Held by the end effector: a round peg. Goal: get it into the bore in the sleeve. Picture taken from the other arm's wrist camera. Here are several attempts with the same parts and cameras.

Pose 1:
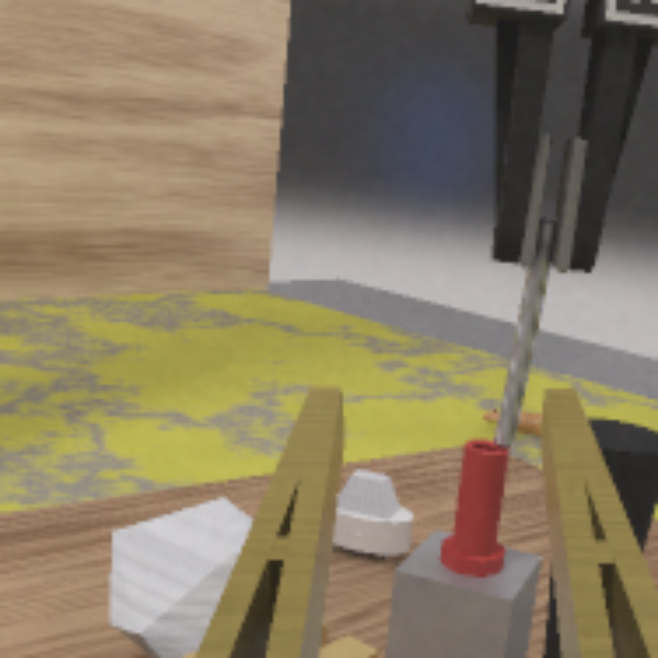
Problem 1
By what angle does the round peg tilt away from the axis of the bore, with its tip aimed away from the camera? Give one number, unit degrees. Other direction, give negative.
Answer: 0
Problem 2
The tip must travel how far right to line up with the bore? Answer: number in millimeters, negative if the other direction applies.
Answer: -3
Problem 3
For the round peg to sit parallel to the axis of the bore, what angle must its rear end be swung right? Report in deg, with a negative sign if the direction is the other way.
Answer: -3
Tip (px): (503, 446)
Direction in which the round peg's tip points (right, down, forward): [-0.18, 0.96, 0.22]

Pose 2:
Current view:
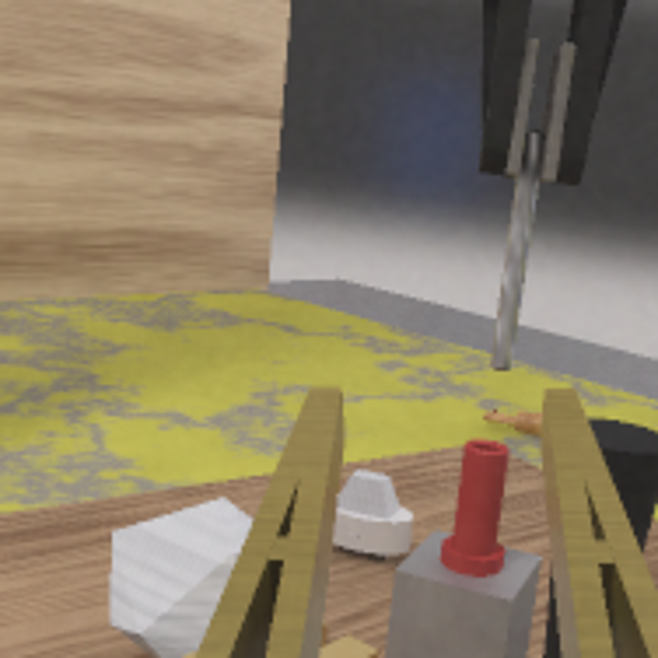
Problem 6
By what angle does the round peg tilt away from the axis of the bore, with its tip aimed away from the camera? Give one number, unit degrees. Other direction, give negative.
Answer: -3
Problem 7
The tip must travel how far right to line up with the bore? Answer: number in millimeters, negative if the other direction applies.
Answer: -1
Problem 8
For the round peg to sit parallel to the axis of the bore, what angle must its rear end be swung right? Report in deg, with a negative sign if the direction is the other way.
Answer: 0
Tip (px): (500, 369)
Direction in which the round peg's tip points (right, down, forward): [-0.13, 0.97, 0.18]

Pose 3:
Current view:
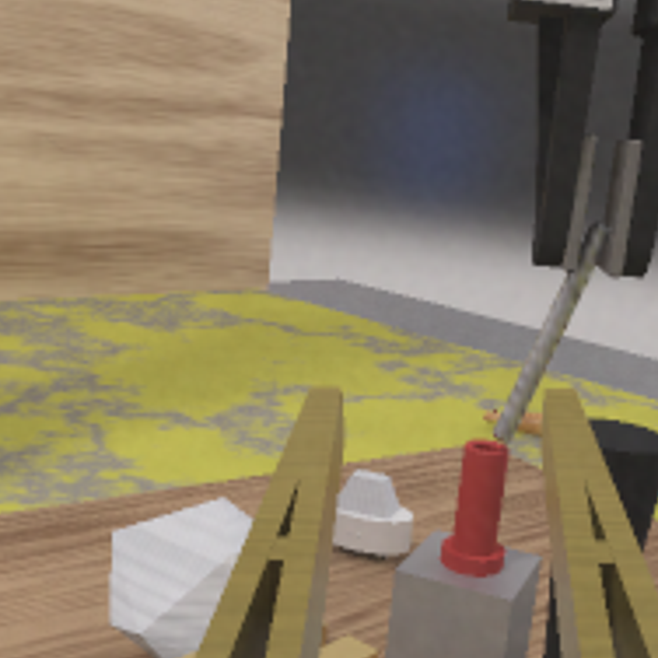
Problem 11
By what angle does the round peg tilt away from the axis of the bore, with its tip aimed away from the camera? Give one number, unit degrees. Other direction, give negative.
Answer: 3
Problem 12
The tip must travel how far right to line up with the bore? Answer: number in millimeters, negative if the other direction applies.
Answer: -2
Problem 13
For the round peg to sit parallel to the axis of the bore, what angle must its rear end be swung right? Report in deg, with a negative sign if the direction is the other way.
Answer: -17
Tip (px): (500, 438)
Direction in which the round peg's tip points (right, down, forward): [-0.39, 0.87, 0.29]
